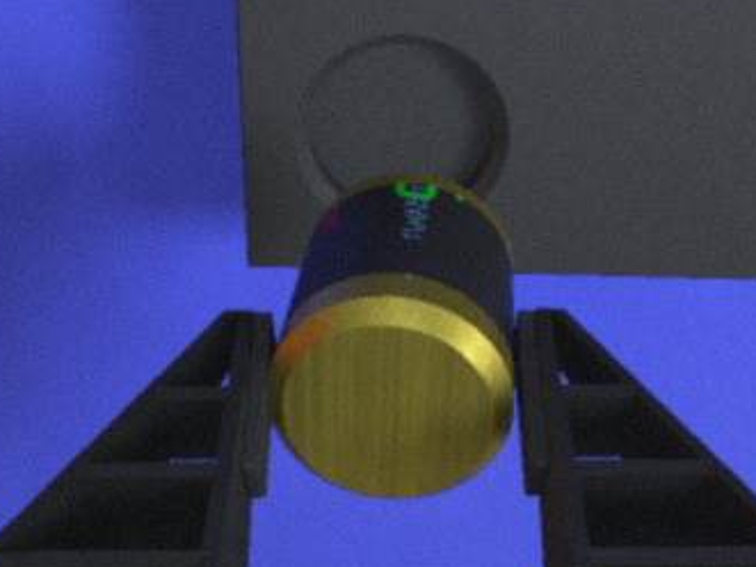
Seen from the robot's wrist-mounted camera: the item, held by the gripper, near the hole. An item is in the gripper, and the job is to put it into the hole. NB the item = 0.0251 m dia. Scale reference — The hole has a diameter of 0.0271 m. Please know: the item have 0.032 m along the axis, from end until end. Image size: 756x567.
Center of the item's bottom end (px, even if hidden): (410, 259)
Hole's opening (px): (402, 139)
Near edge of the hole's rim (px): (400, 48)
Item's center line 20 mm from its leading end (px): (397, 347)
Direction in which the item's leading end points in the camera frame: [0.07, -0.52, 0.85]
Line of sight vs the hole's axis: 23.0°
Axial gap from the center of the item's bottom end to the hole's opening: 30 mm
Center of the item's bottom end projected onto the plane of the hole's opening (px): (408, 158)
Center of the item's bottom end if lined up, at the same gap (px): (403, 237)
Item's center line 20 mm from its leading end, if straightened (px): (412, 348)
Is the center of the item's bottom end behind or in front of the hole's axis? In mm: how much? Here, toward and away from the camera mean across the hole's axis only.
3 mm behind
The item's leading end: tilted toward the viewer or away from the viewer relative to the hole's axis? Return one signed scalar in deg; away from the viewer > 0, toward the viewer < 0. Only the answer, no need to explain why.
0.4
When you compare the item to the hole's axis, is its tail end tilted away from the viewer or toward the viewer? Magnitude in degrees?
0.4° toward
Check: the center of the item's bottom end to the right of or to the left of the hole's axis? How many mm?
1 mm right
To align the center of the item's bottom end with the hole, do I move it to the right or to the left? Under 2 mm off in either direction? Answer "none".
none
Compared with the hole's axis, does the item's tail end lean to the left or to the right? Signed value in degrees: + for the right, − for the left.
-4.6
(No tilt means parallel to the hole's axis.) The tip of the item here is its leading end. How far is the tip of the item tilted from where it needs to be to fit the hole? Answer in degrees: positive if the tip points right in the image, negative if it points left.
+4.6°
